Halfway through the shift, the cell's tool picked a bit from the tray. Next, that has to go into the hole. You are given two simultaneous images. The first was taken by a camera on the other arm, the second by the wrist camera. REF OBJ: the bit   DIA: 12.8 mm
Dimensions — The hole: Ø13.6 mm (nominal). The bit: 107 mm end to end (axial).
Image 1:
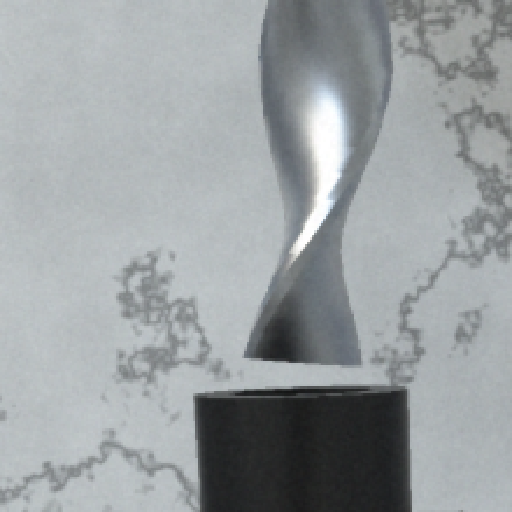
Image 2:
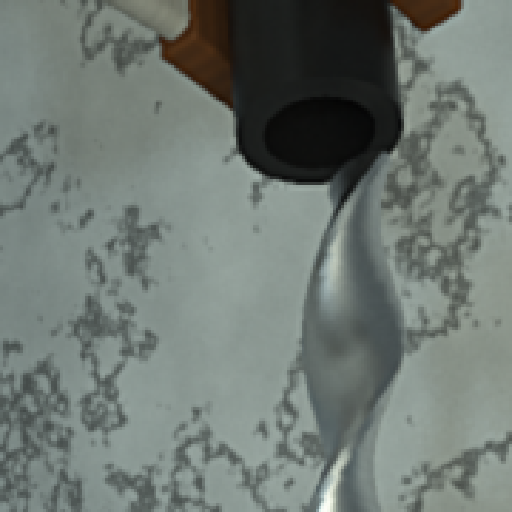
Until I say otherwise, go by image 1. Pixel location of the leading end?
(303, 361)
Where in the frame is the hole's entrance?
(301, 391)
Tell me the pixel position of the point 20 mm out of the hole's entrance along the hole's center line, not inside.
(291, 170)
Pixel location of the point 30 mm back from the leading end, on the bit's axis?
(327, 42)
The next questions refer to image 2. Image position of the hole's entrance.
(319, 133)
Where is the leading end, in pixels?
(358, 177)
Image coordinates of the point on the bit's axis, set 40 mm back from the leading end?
(349, 487)
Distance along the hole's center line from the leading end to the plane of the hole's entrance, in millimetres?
2.6 mm
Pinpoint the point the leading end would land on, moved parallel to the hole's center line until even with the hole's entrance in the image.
(357, 159)
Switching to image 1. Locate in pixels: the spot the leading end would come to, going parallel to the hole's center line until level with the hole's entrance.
(304, 387)
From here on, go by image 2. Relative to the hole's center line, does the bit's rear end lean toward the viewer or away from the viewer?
Away
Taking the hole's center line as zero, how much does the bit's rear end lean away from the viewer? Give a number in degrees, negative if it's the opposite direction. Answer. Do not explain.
3
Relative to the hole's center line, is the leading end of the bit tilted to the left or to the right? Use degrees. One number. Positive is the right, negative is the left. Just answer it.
7
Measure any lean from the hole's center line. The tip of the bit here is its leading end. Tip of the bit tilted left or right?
Right
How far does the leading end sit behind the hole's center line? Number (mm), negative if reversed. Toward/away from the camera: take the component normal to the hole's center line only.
5.8
